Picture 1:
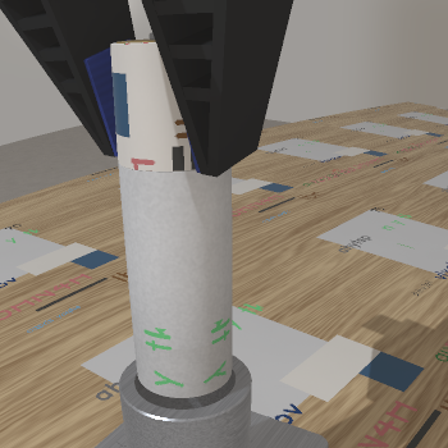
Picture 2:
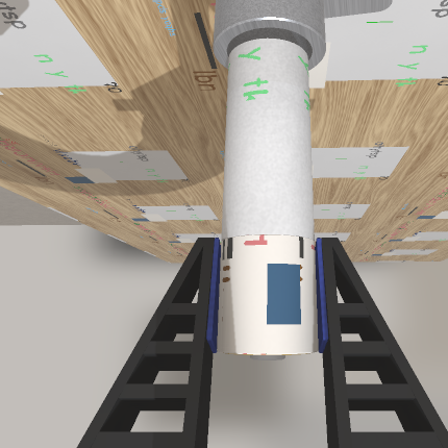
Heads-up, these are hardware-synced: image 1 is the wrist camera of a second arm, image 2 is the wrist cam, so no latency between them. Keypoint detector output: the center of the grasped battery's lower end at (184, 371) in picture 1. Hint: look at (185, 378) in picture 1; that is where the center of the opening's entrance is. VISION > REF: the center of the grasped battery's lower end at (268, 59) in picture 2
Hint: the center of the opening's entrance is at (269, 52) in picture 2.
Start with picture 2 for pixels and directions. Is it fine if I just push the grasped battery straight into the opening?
Yes. It's lined up and straight, so guide it straight in.
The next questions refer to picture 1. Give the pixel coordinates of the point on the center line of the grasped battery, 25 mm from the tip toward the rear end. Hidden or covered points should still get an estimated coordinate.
(179, 267)
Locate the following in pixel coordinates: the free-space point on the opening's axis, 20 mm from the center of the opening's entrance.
(181, 298)
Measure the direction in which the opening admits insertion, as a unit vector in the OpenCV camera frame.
[0.02, 0.83, 0.56]
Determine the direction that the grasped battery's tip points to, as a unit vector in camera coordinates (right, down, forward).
[0.02, 0.83, 0.56]
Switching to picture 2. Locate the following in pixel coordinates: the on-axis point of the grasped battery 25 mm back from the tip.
(268, 148)
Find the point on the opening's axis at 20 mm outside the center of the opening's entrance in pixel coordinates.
(269, 121)
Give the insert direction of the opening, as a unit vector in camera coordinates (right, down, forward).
[0.00, -0.93, 0.37]
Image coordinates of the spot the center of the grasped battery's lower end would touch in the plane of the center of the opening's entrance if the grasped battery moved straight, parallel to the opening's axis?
(268, 52)
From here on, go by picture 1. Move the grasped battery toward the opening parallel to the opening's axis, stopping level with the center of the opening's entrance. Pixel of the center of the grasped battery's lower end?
(185, 379)
